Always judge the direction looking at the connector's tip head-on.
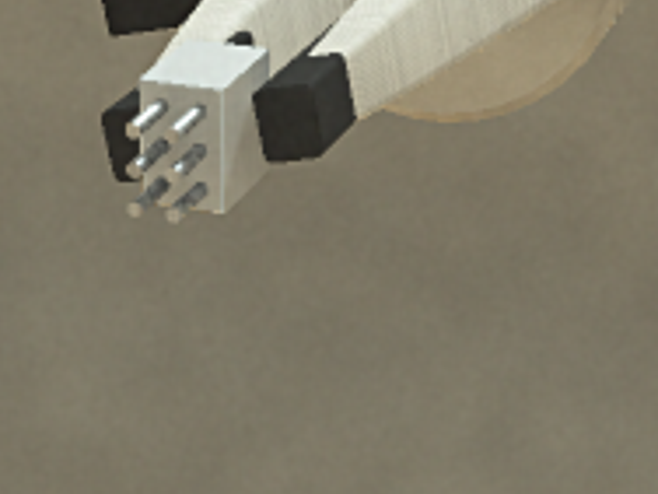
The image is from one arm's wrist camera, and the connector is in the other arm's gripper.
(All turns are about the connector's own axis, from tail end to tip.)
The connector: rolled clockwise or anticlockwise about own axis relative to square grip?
clockwise
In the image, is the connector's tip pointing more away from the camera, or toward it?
toward
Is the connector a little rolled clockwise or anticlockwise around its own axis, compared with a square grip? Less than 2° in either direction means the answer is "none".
clockwise
